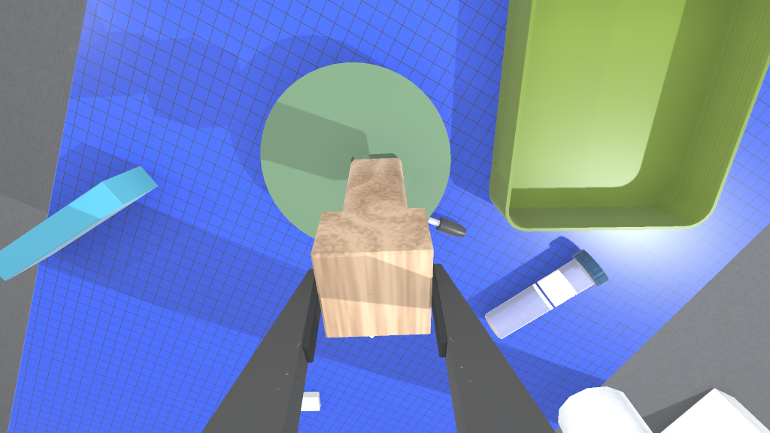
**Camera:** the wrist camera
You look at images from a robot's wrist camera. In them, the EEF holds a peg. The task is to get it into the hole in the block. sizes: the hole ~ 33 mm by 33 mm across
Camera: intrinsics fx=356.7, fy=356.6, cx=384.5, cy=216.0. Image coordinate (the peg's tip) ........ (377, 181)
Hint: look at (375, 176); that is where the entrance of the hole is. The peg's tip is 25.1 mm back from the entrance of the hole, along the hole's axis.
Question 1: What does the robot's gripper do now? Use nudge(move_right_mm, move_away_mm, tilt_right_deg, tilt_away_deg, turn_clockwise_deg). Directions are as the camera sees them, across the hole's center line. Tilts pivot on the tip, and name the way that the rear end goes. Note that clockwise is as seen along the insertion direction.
nudge(-1.5, 4.2, -1, -9, 0)
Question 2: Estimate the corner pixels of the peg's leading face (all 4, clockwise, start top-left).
(350, 159), (401, 157), (402, 202), (354, 204)
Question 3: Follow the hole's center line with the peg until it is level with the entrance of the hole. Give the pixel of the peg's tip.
(377, 171)
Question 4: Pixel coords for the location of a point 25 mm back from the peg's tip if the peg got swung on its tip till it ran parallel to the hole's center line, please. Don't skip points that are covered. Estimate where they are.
(376, 194)
